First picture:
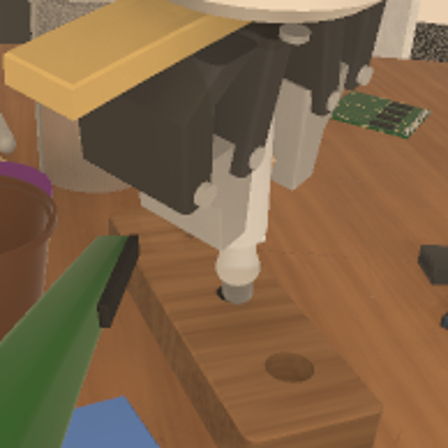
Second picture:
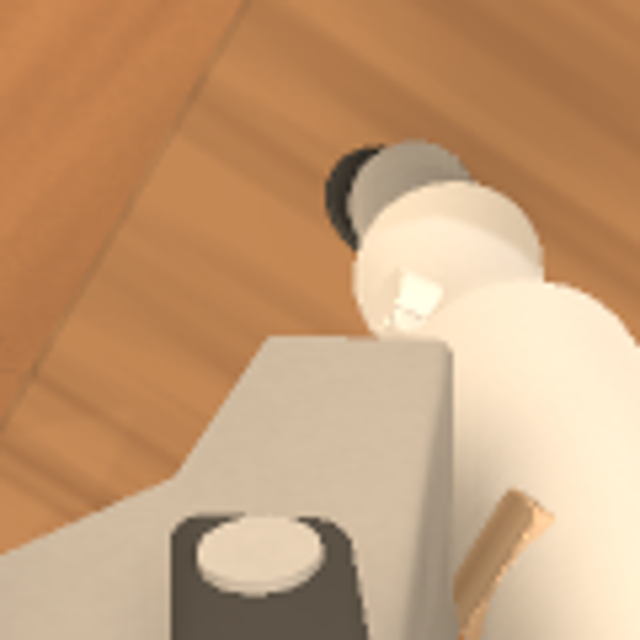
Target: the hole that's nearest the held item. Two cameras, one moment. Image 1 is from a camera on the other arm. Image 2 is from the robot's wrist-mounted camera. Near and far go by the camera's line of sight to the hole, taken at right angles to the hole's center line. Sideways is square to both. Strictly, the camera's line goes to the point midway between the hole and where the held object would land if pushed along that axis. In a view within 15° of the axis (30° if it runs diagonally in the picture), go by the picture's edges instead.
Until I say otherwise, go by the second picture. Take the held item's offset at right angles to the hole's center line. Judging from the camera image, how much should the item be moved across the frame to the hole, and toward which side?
1 mm toward the left
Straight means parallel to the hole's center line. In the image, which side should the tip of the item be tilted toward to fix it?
Right
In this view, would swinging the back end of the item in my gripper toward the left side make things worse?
No
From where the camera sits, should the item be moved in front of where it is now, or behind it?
behind
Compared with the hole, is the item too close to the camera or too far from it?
Too close
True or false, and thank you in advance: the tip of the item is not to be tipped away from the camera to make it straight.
True
